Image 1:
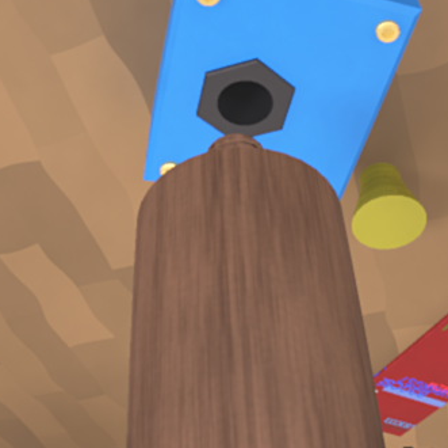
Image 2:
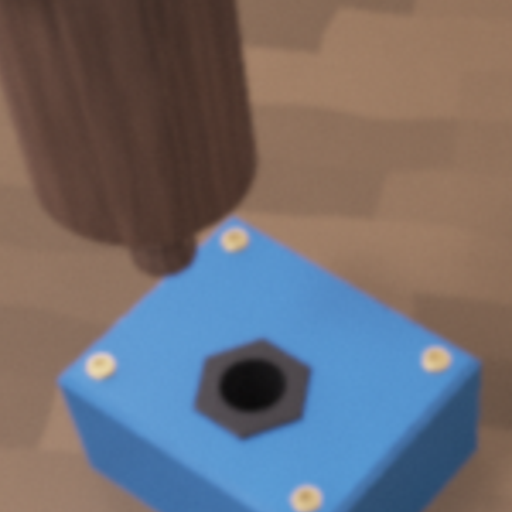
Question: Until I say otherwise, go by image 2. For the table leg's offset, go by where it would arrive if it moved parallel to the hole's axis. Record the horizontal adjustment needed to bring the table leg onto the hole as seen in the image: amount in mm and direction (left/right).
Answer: 8.9 mm right

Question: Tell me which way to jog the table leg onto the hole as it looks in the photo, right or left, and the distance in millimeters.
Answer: Right, 8.9 millimeters

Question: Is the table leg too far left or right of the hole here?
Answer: left

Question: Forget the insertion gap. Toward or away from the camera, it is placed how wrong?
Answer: Too far away from the camera

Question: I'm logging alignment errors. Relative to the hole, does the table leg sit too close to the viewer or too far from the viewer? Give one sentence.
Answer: It sits too far from the viewer.

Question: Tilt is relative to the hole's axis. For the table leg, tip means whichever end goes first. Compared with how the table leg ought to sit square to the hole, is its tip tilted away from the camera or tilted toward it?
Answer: Toward it

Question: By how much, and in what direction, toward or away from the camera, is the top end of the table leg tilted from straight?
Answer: 2° away from the camera

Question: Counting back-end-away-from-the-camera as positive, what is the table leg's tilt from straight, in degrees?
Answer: 2 degrees
